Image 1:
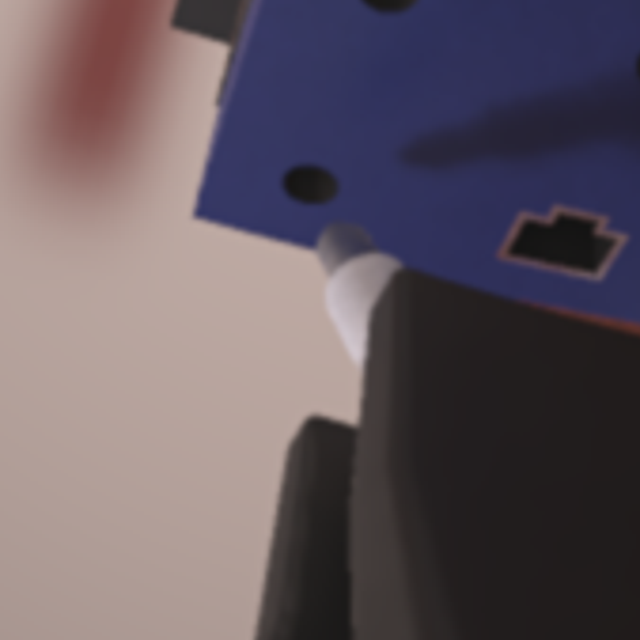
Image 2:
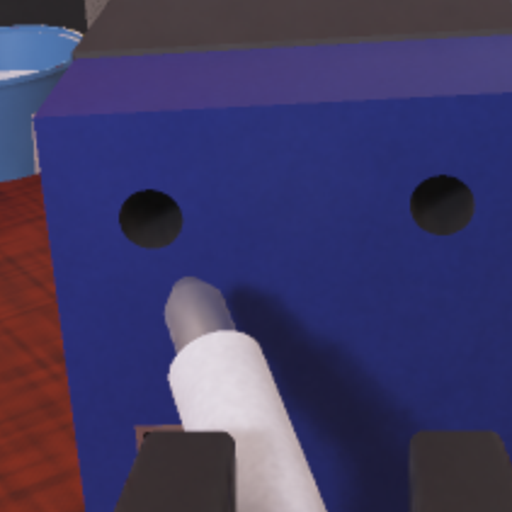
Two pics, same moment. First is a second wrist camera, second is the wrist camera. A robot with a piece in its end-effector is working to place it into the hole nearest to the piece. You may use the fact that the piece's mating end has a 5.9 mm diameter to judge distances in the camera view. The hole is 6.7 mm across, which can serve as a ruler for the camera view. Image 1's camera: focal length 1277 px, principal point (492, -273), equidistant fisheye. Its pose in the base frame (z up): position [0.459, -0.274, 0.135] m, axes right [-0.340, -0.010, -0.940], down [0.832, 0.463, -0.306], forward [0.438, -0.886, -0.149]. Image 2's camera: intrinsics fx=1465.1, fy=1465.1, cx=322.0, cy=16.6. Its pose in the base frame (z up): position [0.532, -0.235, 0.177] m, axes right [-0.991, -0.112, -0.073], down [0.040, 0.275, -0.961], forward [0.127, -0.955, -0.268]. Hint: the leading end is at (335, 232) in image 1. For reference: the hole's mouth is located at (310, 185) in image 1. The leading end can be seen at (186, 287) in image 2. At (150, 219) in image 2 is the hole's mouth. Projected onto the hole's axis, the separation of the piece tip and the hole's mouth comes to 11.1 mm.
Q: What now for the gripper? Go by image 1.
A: Swing the piece's tail end 19.1° left and 17.2° away from the camera, pivoting on its leading end. Shift the piece 3.4 mm left and 4.6 mm away from the camera. Then slide it straight in.
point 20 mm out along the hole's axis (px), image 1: (291, 317)
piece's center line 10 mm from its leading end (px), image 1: (363, 283)
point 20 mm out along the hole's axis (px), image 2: (115, 308)
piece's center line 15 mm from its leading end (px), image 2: (226, 396)
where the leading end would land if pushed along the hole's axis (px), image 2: (201, 239)
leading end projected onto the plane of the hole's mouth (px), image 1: (344, 161)
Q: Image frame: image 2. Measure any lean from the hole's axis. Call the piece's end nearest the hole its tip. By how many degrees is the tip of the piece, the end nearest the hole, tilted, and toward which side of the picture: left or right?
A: 24.5° to the left
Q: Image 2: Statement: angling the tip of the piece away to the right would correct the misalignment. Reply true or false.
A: true
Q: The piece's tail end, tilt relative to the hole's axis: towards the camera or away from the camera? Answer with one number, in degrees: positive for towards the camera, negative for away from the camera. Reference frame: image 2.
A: -7.3
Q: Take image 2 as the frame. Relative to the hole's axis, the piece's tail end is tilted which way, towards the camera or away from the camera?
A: away
